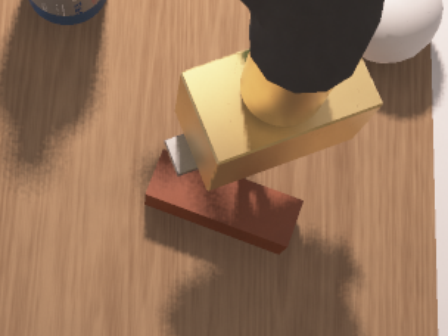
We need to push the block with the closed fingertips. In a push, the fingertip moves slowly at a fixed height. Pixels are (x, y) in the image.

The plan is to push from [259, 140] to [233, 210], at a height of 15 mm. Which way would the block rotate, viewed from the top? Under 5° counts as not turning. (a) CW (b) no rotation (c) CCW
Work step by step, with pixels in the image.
In the image, it goes mostly down.
The center of mass is at [221, 202].
The push's line passes right of the center of mass.
Pushing down, right of the center of mass, turns it clockwise.
Answer: a
